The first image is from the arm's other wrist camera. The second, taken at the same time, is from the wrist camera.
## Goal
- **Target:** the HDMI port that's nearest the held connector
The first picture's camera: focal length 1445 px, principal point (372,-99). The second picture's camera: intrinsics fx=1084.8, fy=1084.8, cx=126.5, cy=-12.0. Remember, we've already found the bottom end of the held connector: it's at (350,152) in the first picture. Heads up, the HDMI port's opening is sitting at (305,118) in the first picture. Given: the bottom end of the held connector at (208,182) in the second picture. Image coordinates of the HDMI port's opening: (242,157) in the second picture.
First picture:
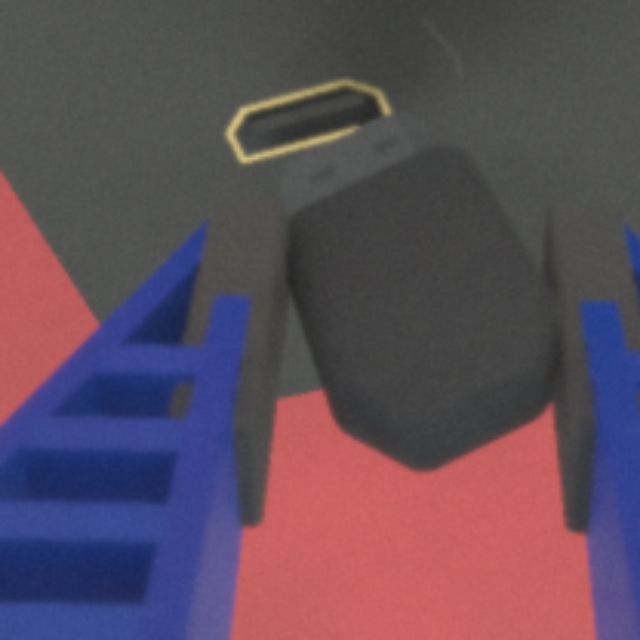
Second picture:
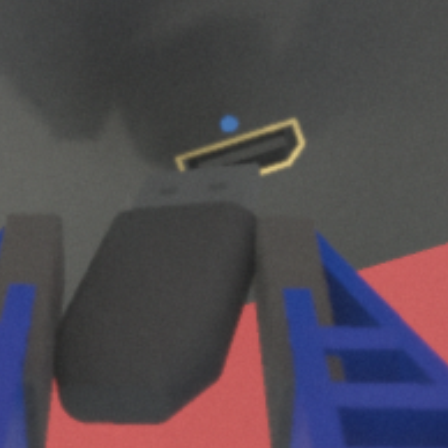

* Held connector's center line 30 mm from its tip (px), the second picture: (127,370)
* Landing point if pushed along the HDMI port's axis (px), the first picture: (354,117)
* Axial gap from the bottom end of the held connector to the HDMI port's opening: 5.0 mm
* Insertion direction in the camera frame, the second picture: [0.00, -0.38, 0.92]

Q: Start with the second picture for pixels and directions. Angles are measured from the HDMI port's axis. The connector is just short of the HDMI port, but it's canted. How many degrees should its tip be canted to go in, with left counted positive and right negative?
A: +19.3°
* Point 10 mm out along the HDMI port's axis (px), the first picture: (294,190)

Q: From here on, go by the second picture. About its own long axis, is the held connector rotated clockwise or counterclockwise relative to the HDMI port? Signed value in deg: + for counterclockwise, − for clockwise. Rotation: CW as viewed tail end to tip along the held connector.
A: -1.6

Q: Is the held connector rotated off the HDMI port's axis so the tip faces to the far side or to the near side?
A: Near side

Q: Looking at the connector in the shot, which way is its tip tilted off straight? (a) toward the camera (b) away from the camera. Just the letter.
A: a
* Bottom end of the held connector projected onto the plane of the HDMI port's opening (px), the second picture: (205,160)
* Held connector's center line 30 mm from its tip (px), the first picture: (455,380)

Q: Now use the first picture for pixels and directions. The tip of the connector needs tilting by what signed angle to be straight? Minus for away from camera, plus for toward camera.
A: +8.5°
